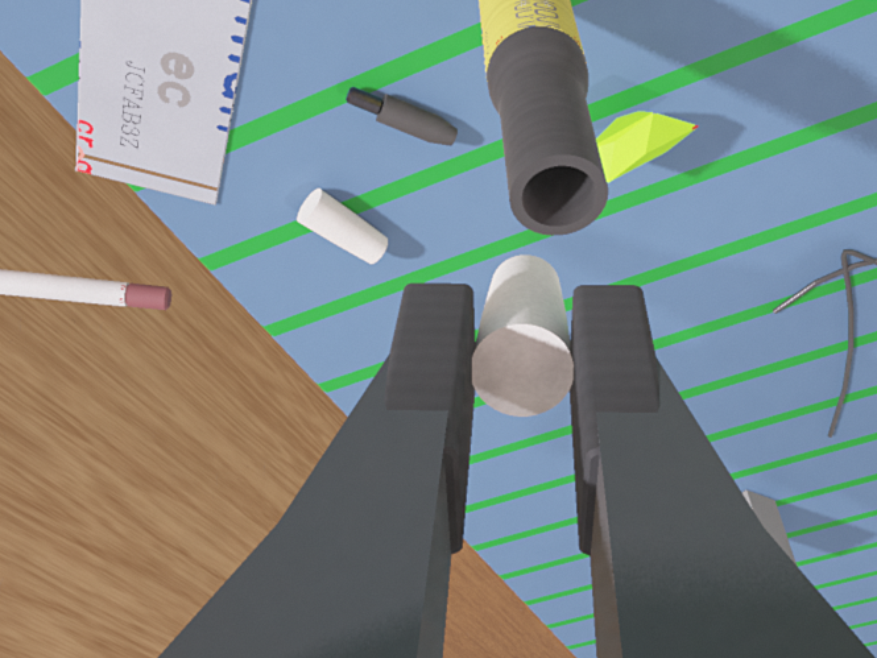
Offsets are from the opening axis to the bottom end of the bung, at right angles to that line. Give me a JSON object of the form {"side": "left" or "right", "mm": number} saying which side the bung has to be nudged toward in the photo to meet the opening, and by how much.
{"side": "right", "mm": 7.9}
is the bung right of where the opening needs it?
no
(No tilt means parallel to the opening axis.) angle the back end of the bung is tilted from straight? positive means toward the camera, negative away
+22°
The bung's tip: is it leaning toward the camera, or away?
away
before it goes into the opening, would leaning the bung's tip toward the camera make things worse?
no
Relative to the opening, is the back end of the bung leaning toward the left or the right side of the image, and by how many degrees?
Toward the left side, 2 degrees
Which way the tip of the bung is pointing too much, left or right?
It points too much to the right.
